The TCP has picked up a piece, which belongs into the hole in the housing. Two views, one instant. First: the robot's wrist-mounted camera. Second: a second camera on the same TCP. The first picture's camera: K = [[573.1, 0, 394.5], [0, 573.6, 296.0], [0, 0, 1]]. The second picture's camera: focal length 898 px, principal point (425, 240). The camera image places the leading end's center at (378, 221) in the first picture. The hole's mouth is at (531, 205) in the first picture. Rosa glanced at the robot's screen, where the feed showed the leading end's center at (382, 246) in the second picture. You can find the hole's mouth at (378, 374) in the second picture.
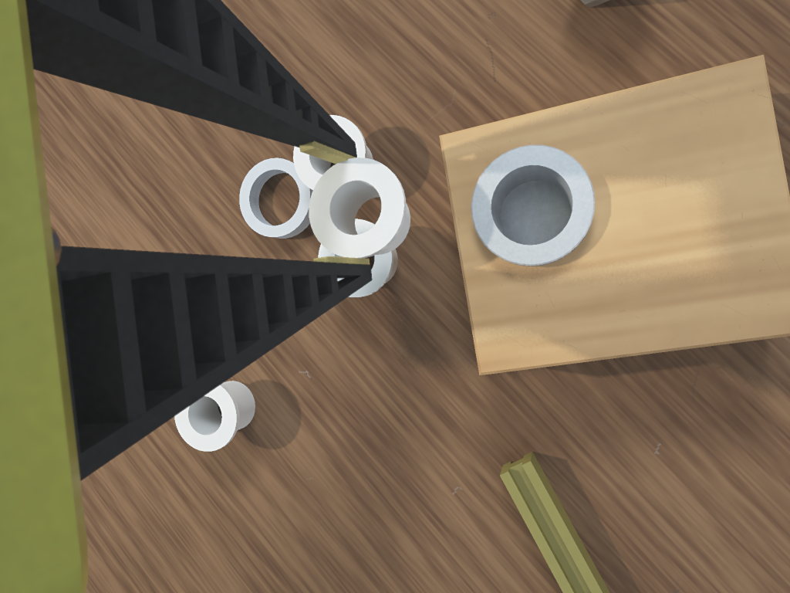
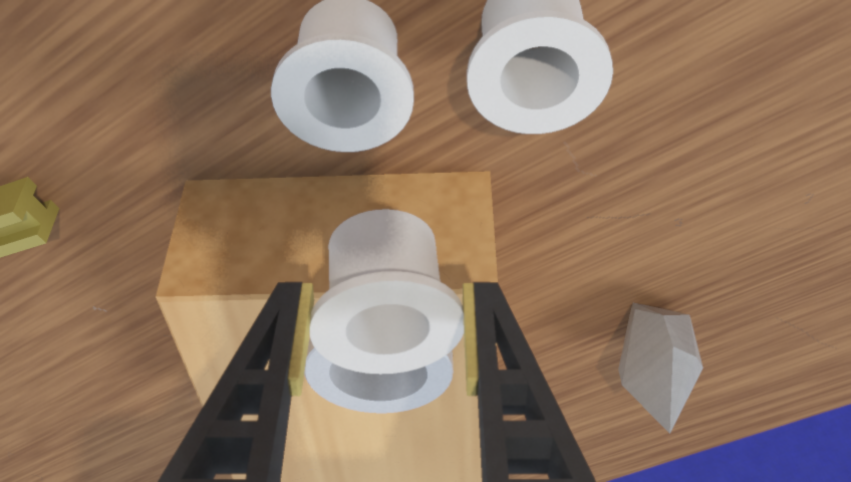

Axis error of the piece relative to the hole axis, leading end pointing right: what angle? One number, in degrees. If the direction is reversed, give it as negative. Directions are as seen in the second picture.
-5

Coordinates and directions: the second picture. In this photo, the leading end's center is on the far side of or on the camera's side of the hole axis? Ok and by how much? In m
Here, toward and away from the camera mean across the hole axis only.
0.044 m to the camera's side

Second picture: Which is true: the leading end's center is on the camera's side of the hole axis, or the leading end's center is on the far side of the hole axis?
camera's side
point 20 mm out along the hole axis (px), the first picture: (526, 194)
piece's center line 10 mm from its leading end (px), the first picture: (367, 214)
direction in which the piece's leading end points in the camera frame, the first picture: [0.28, 0.06, 0.96]
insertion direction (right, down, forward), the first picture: [0.28, -0.02, 0.96]
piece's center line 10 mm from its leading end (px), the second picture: (385, 287)
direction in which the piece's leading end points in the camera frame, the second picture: [-0.08, -0.74, 0.66]
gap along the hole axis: 0.001 m
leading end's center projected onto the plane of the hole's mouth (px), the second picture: (382, 242)
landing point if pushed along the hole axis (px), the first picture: (379, 221)

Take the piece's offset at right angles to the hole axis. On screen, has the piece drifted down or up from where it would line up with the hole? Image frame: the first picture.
Down

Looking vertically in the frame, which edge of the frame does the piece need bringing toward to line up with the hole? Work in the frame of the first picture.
The top edge
